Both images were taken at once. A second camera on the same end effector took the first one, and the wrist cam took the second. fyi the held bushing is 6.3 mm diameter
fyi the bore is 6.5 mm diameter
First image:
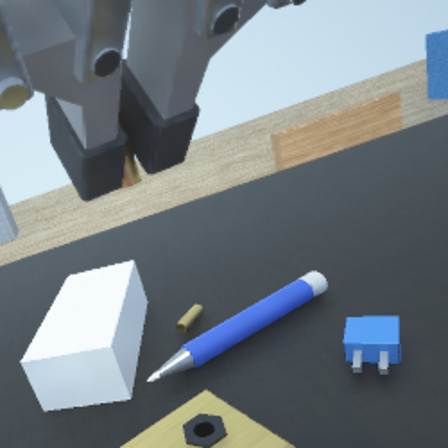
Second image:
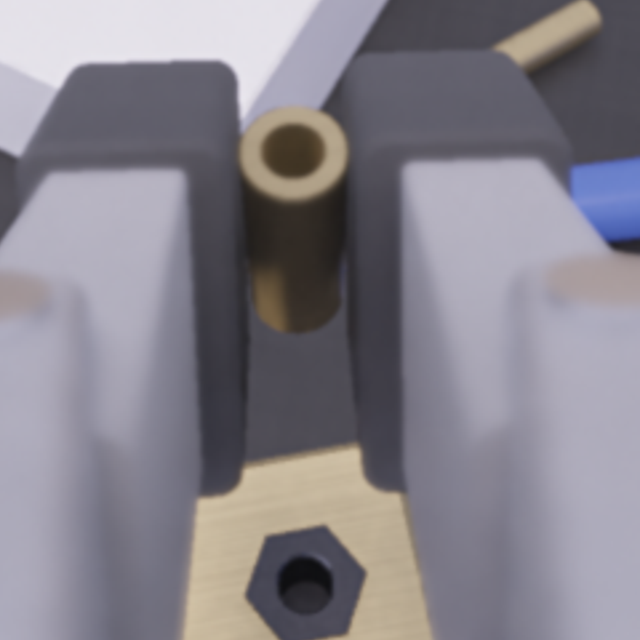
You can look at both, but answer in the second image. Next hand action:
It's lined up and straight, so slide it straight in.
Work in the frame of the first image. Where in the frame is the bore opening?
[203, 428]
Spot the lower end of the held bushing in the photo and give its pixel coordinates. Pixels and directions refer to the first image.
[129, 184]
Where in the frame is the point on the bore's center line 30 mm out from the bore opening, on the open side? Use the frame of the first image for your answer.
[180, 351]
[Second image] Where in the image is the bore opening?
[305, 583]
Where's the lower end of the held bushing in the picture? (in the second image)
[297, 290]
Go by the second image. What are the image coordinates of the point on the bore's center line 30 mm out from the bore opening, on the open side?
[303, 509]
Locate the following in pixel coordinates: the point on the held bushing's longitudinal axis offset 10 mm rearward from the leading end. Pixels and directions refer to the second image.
[295, 221]
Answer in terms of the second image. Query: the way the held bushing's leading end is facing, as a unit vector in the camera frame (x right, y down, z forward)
[0.03, 0.52, 0.85]
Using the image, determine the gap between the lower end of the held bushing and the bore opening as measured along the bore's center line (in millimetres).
81.0
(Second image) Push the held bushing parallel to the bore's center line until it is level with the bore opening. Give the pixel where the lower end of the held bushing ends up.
[305, 583]
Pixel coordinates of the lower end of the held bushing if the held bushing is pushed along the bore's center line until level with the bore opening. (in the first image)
[203, 428]
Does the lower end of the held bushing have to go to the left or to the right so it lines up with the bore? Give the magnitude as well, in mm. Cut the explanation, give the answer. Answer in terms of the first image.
0.0 mm
